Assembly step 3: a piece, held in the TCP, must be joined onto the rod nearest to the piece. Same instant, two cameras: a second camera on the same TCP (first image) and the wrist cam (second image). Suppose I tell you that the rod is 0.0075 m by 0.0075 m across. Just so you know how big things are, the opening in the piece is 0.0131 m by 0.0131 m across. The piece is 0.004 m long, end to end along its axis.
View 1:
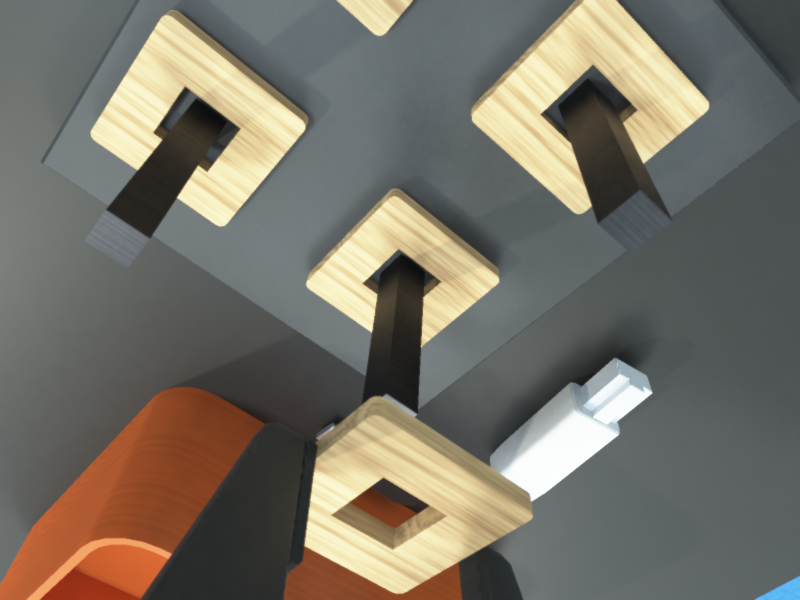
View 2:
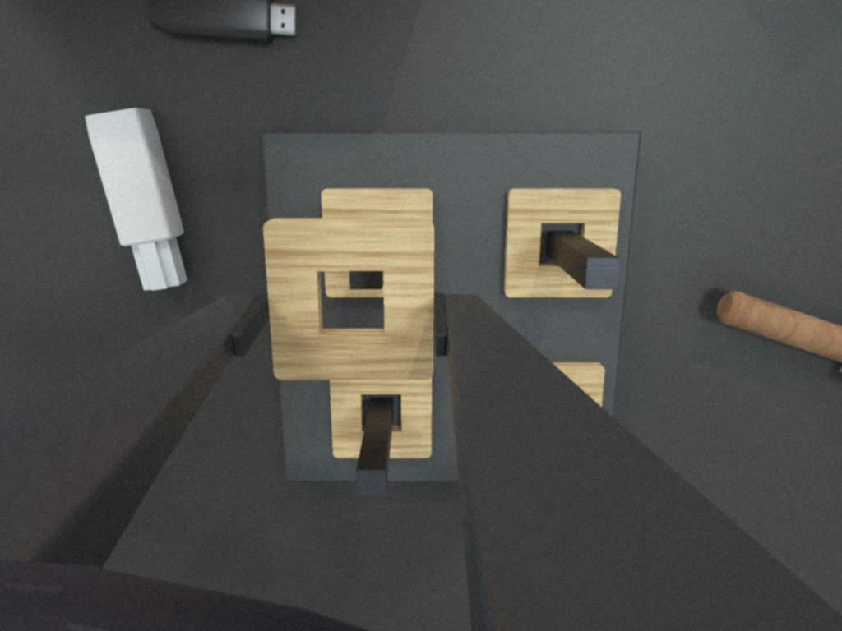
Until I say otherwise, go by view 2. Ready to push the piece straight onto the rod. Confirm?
Yes. It's lined up and straight, so slide it straight on.
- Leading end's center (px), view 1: (390,494)
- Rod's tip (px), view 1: (388,414)
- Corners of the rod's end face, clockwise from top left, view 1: (360,414), (386,393), (417,414), (391,434)
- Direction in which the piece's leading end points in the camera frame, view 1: [0.06, -0.60, 0.80]
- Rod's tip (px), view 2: (365,273)
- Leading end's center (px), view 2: (353,298)
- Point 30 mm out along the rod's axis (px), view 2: (351,307)
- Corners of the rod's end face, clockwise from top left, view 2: (348,258), (381,258), (381,289), (349,289)
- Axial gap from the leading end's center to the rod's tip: 18.0 mm
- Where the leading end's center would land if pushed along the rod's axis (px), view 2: (361,279)
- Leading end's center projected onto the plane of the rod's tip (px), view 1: (397,413)
